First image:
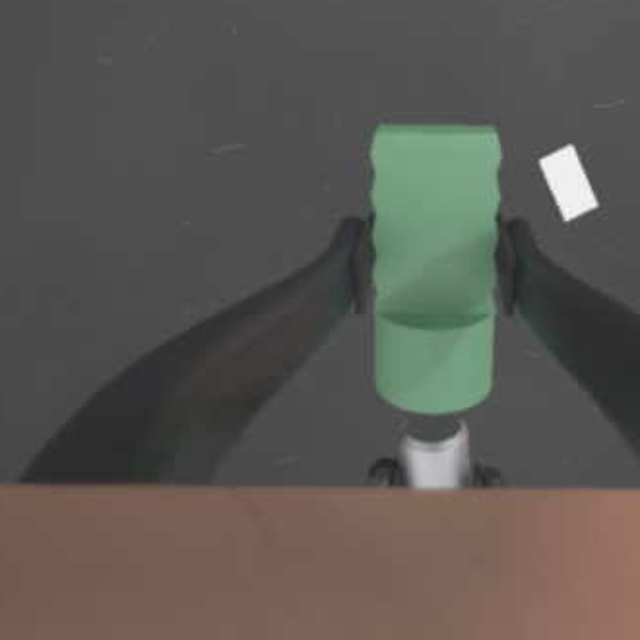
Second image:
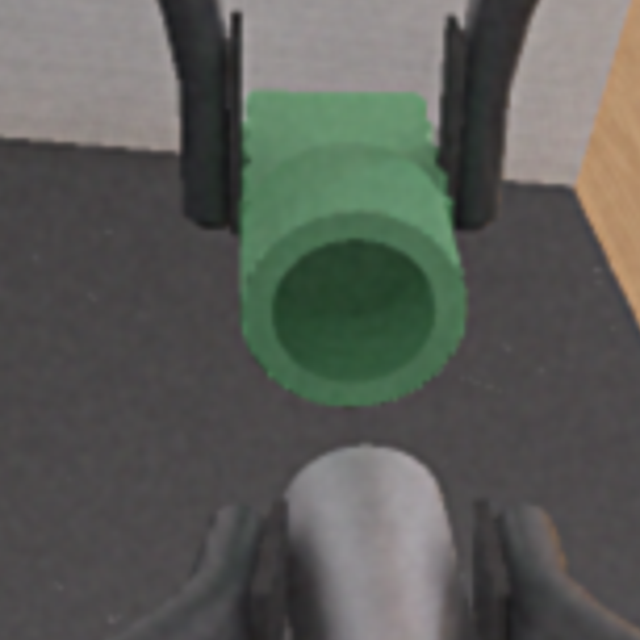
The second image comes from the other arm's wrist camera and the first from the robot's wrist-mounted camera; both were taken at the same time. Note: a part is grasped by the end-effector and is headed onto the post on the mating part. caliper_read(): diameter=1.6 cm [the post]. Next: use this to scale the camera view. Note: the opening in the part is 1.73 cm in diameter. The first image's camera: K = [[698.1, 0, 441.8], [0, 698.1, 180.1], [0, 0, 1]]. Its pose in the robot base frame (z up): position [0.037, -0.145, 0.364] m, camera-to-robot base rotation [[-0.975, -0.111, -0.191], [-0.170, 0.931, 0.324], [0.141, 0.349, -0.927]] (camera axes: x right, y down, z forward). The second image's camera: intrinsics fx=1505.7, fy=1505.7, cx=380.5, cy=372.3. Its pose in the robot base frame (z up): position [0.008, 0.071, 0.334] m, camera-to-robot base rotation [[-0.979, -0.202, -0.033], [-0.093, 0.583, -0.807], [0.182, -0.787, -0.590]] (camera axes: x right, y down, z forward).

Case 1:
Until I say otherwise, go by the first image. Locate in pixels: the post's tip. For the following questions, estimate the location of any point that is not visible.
[433, 426]
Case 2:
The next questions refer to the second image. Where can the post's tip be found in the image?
[360, 507]
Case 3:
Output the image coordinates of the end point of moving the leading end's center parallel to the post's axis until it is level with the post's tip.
[372, 398]
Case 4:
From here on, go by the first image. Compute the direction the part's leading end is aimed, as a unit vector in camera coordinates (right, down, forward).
[-0.01, 0.97, 0.25]
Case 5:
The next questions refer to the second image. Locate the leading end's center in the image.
[354, 312]
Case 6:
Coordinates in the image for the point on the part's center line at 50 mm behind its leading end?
[334, 130]
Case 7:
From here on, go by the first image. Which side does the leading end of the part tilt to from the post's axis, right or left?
Left
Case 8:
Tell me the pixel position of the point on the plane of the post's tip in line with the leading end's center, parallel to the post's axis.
[436, 458]
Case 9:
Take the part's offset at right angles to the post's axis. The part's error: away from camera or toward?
Toward the camera.
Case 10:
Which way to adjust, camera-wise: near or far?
Far.
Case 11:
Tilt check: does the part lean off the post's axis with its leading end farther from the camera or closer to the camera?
Farther
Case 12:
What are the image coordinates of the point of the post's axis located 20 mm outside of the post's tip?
[430, 345]
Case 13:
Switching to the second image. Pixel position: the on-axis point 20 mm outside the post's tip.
[342, 404]
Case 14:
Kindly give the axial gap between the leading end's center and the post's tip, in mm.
17.9 mm
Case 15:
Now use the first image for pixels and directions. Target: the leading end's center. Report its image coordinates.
[433, 381]
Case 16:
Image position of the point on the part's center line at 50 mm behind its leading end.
[436, 143]
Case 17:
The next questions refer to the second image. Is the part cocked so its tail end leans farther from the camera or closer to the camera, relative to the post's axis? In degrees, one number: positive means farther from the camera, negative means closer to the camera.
-2
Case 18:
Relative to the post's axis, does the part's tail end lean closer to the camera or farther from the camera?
Closer
